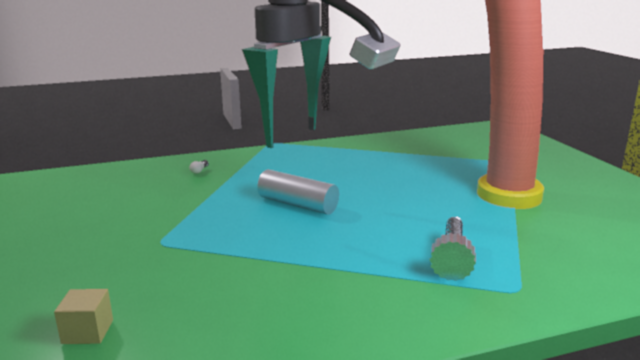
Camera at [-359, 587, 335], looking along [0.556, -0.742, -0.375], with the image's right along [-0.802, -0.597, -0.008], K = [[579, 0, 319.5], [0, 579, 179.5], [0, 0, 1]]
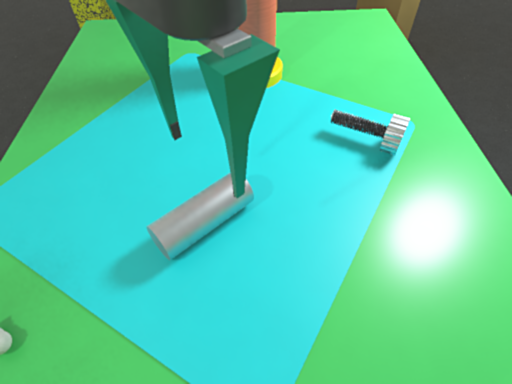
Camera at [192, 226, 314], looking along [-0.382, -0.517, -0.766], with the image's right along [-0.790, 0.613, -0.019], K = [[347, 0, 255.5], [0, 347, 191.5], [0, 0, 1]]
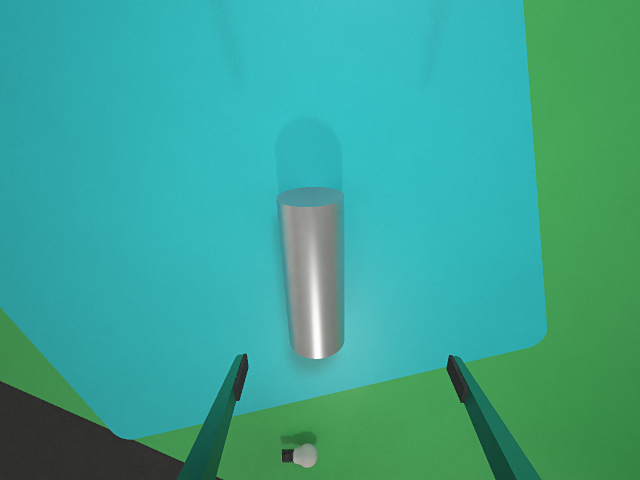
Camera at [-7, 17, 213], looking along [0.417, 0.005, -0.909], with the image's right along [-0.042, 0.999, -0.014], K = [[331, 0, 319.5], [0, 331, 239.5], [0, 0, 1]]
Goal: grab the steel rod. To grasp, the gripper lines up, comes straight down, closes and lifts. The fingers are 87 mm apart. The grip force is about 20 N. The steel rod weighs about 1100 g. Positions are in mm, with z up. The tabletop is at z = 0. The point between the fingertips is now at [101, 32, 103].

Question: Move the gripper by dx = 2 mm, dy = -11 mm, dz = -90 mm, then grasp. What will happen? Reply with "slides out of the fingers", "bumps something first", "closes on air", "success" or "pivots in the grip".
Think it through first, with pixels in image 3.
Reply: Open fingertips: [259, 264] and [385, 264]
Their height above the table: 13 mm
Way in: clear.
The fingers overlap it by 28 mm from their tips.
Width at the pads: 40 mm
Once gripped, the pads press on it head-on.
Weight: about 1100 g
Center of mass: [314, 274], 4 mm horizontally from the middle of where it's gripped
The pads can hold that.
Answer: success

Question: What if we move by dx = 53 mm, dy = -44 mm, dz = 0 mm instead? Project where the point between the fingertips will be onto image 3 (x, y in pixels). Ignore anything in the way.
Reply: [252, 436]

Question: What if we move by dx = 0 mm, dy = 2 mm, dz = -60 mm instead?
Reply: [344, 286]

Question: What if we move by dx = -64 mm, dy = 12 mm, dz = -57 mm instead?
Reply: [373, 184]

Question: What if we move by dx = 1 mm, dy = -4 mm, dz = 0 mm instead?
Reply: [338, 362]

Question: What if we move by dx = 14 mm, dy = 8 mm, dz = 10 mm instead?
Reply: [364, 405]

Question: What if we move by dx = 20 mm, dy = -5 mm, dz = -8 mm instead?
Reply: [333, 379]
